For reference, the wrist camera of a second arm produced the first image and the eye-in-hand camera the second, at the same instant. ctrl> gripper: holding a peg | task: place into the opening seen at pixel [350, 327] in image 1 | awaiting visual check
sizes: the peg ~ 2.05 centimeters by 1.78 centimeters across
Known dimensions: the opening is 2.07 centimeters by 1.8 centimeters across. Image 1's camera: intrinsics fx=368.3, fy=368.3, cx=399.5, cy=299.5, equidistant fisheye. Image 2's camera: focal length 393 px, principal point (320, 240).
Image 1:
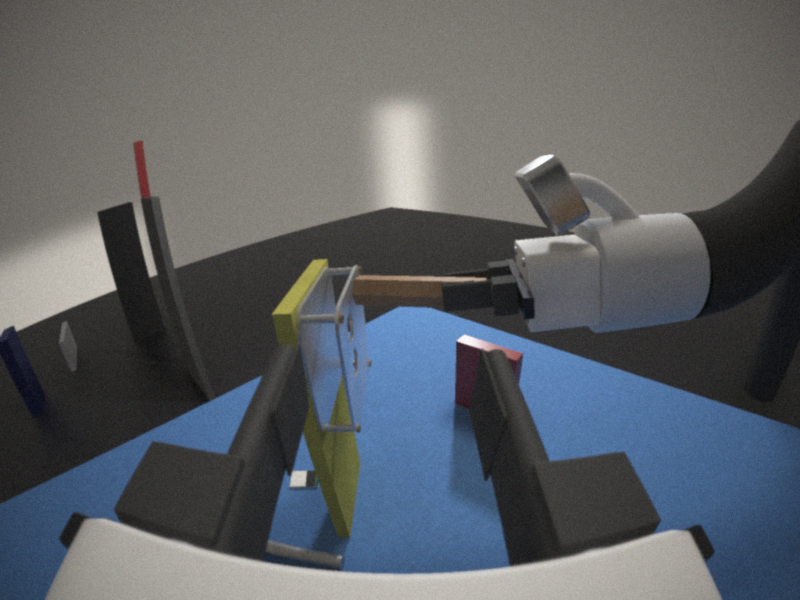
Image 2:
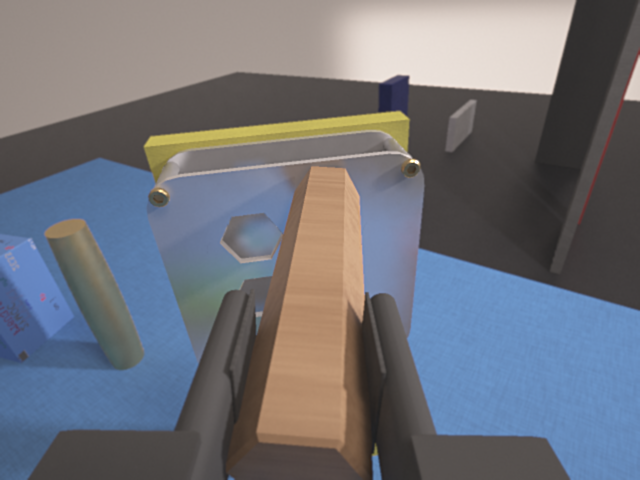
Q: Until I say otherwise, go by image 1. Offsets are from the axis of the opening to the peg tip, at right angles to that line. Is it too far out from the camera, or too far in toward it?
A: Too far out from the camera, 17.2 mm.
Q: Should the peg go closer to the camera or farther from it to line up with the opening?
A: Closer
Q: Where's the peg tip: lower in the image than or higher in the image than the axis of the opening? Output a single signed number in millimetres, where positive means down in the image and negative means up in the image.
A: -24.4
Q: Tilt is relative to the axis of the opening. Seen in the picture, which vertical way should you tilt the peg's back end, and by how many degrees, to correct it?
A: Up, 4°
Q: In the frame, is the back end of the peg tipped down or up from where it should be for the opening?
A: down
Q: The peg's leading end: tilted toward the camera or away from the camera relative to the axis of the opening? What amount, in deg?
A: away, 11°
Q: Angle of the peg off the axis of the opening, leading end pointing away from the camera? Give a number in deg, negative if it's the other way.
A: 11
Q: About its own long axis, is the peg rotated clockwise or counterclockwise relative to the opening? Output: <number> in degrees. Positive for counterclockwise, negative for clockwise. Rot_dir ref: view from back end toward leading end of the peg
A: -6
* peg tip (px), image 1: (356, 290)
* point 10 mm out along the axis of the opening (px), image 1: (366, 327)
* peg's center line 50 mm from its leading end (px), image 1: (430, 292)
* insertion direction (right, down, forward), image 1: [-1.00, 0.04, 0.05]
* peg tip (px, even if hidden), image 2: (326, 192)
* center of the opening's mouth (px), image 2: (252, 238)
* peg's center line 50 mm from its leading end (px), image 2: (315, 297)
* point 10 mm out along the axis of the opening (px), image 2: (252, 255)
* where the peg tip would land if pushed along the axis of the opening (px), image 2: (325, 189)
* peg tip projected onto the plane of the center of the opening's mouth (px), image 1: (353, 290)
